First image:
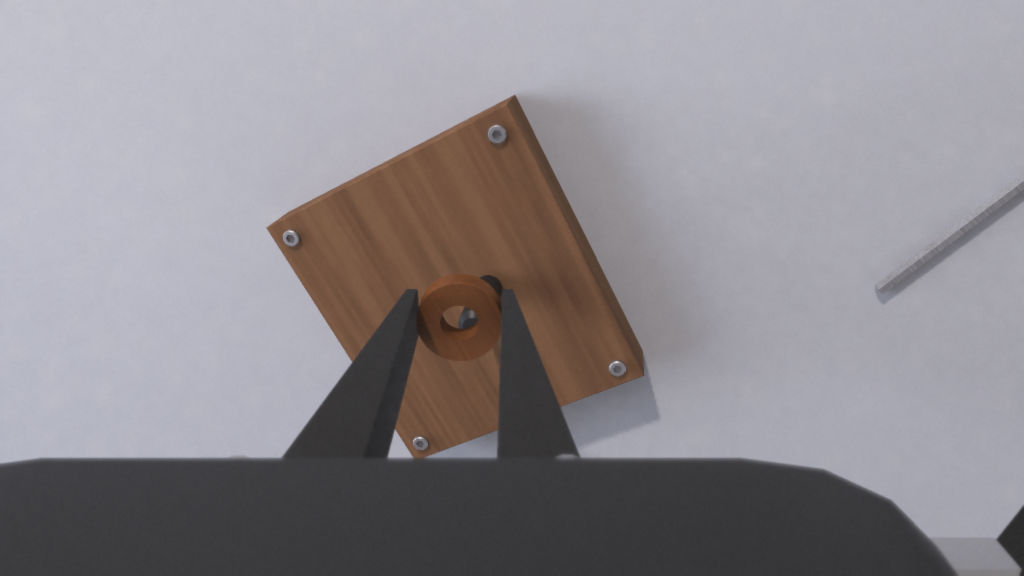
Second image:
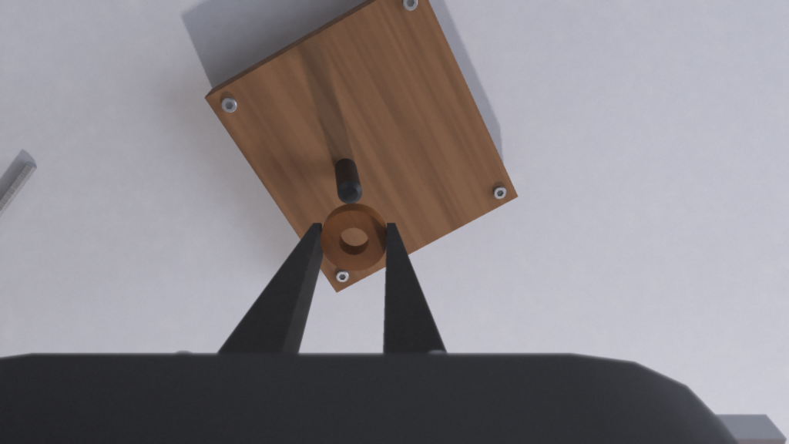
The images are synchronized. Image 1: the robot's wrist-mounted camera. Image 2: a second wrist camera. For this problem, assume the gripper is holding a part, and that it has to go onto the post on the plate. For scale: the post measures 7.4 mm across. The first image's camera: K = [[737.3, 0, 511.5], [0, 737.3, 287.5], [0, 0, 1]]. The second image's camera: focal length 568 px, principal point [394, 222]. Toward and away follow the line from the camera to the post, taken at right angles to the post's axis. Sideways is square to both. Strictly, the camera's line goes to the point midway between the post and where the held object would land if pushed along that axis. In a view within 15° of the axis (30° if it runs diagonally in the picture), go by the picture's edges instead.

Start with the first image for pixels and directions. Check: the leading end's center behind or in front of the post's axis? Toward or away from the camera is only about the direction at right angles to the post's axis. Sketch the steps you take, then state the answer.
The first image: leading end at [461, 311], post at [472, 326]
The second image: leading end at [355, 232], post at [350, 194]
Let g be the gap along the axis, d the offset away from the first image's camera, and s the offset to the right in the first image
s ≈ -3.7 mm
In the first image it looks -2.1 mm out along the axis: 0.47 g + 0.88 d + 0.02 s = -2.1
In the second image it looks 11.1 mm out along the axis: 0.36 g - 0.8 d - 0.48 s = 11.1
Solving: g = 9.5 mm, d = -7.4 mm
=> in front
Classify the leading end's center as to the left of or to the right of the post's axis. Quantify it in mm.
3.7 mm left
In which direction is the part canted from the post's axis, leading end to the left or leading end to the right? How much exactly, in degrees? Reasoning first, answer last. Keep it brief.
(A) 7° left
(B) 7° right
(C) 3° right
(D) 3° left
Leading end at [461, 311]
10 mm back along its center line: [458, 331]
If it were straight, that would be at [451, 331]
The difference has a component of 6.0 px to the right
At about 4.78 px/mm, that's 6.0 / 4.78 = 1.3 mm
Its back end leans asin(1.3 / 10) = 7° that way, so its leading end points to the left
=> A
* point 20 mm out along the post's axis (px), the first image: [455, 367]
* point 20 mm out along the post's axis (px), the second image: [354, 220]
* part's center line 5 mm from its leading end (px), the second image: [353, 240]
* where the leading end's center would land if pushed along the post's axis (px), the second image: [352, 219]
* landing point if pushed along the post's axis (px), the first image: [469, 294]
